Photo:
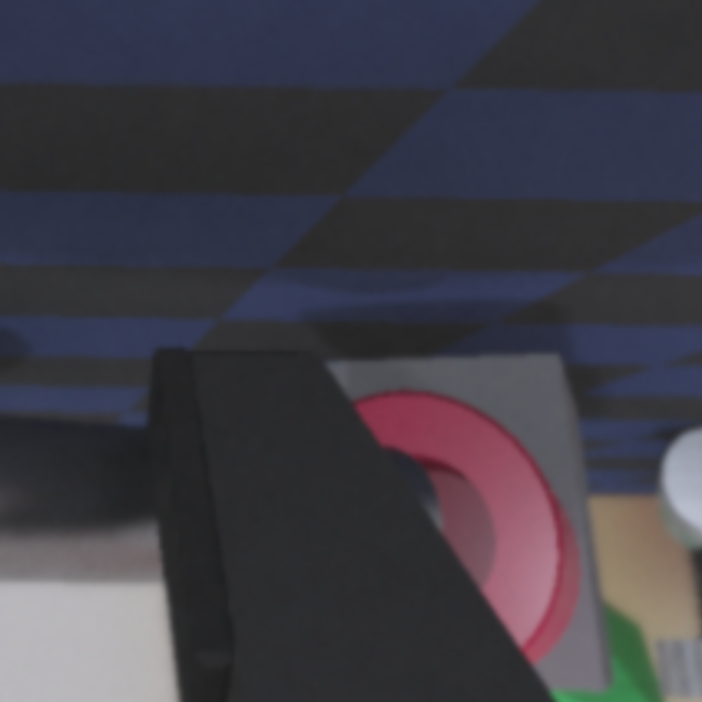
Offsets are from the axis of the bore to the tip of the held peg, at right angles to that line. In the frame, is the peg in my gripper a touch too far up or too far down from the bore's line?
up

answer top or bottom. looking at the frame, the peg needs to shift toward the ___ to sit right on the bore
bottom

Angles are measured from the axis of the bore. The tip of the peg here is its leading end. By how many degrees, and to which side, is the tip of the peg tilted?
32° to the right

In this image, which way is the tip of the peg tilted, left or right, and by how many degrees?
Right, 32 degrees

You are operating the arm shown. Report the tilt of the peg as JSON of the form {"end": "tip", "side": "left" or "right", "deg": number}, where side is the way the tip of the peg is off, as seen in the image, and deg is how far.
{"end": "tip", "side": "right", "deg": 32}
